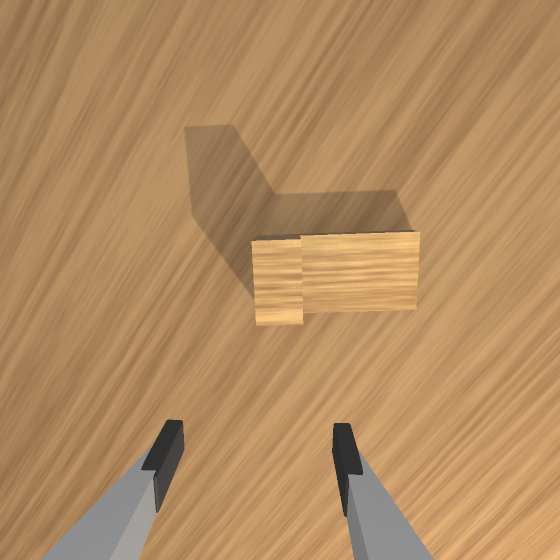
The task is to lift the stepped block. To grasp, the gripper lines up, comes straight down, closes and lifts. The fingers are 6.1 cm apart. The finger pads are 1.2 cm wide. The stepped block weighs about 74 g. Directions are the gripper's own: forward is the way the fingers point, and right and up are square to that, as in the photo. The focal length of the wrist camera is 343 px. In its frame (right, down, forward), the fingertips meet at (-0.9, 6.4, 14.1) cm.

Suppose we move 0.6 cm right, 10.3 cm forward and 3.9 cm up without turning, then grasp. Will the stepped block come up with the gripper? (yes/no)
yes

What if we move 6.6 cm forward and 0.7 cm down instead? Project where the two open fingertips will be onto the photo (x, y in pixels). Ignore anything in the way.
(216, 373) and (317, 375)

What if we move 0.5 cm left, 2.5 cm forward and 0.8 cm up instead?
(188, 384) and (316, 386)

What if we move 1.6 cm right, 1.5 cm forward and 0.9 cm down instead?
(229, 431) and (362, 434)

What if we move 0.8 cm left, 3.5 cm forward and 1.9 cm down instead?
(190, 422) and (306, 424)
